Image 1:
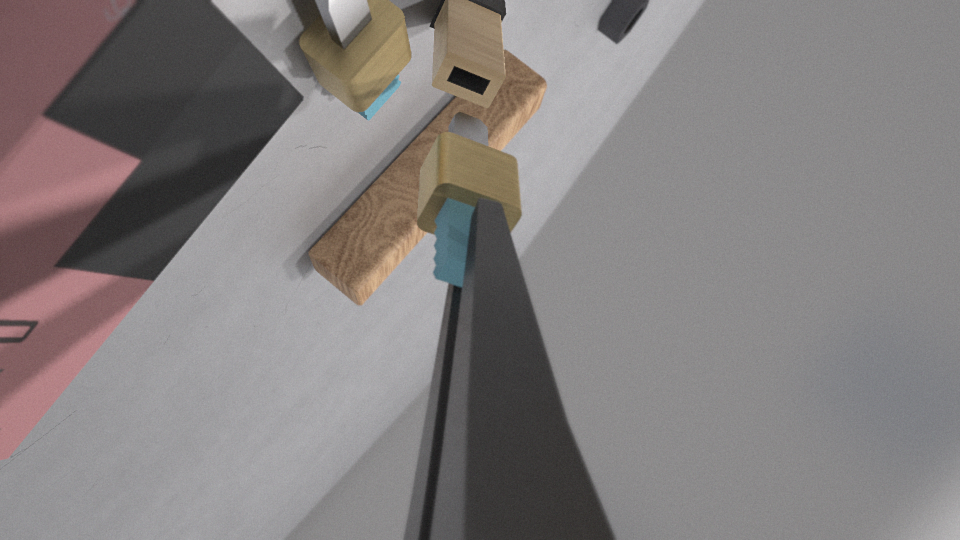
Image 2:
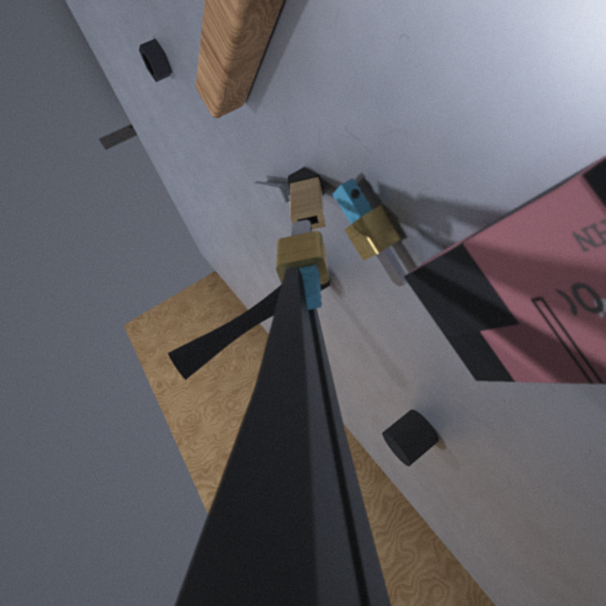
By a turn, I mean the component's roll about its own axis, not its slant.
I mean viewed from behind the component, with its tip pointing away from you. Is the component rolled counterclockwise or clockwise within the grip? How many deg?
8° clockwise
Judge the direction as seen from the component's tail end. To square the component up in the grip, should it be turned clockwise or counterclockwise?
Counterclockwise
